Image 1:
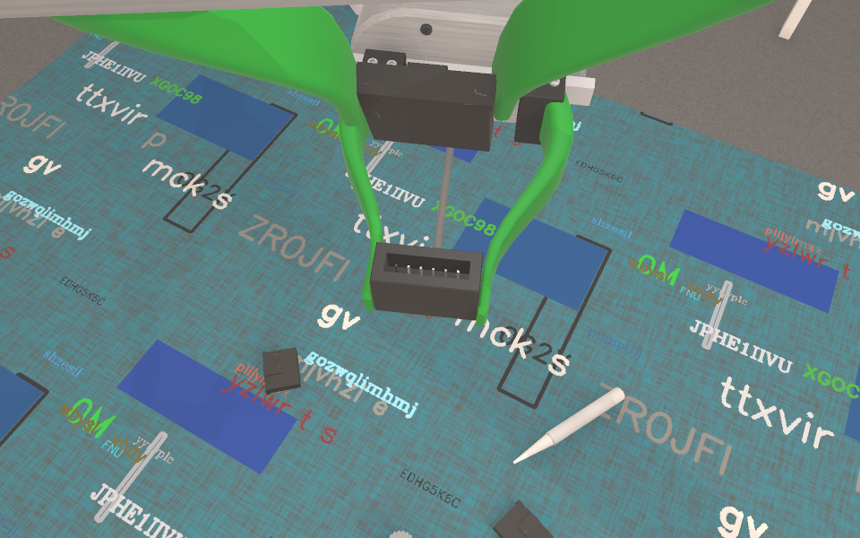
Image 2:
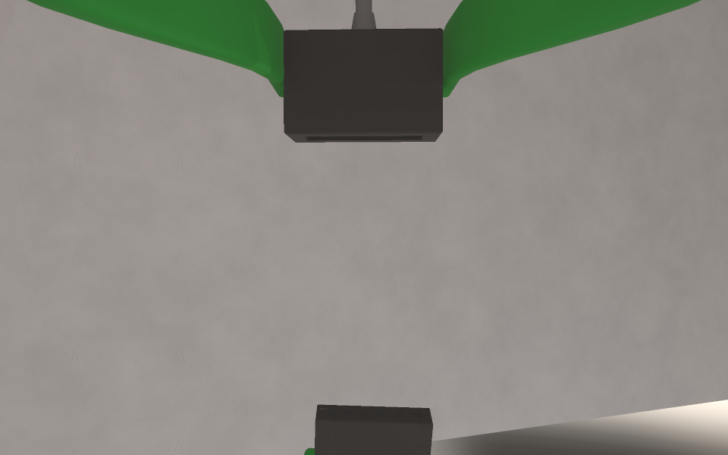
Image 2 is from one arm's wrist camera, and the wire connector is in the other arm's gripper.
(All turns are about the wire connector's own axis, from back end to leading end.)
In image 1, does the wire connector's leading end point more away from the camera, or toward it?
away
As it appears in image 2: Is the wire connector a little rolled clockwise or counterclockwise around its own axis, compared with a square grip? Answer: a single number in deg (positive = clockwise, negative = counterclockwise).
-11
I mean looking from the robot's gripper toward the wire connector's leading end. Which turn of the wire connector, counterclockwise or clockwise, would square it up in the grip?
counterclockwise
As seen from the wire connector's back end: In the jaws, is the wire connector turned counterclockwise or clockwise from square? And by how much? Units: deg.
clockwise, 11°
